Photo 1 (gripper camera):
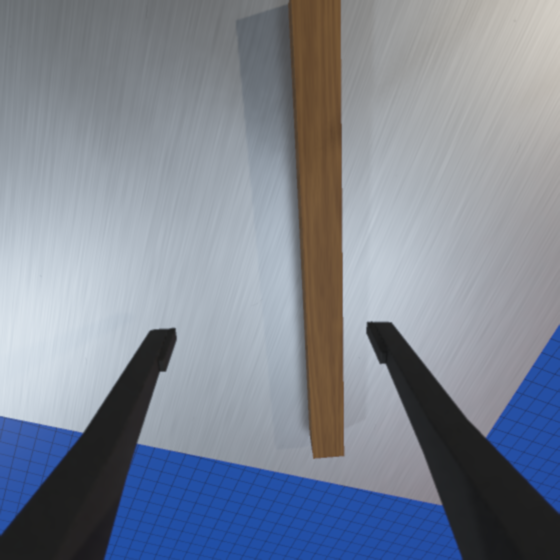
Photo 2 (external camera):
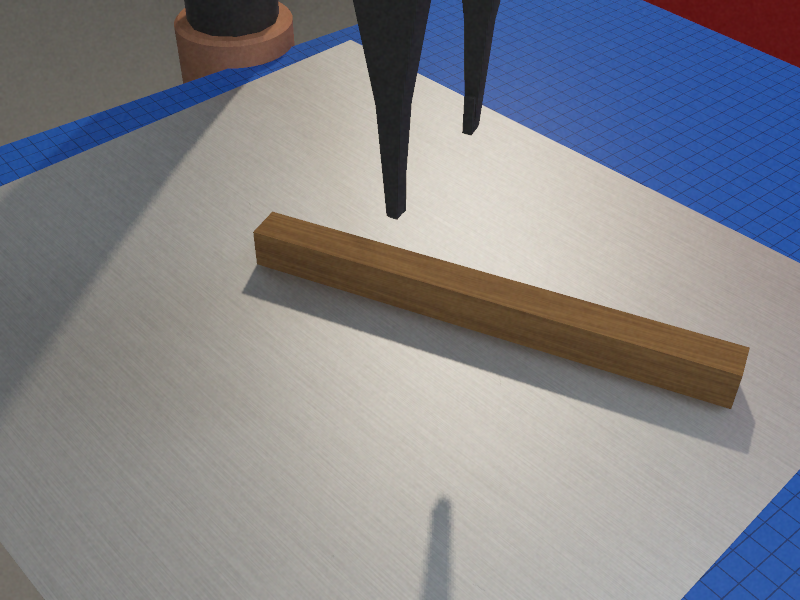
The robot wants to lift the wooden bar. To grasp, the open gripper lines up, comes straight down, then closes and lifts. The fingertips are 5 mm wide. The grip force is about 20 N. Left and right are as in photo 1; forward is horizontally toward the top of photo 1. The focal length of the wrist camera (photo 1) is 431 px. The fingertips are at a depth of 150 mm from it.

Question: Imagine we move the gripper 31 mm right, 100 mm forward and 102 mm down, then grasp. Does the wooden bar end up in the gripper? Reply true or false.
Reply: true

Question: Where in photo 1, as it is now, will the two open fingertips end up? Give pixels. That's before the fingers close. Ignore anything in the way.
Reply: [259, 38] and [397, 37]

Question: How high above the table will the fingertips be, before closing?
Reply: 4 mm

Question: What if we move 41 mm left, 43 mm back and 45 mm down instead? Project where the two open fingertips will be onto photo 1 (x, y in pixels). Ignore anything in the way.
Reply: [115, 364] and [253, 359]
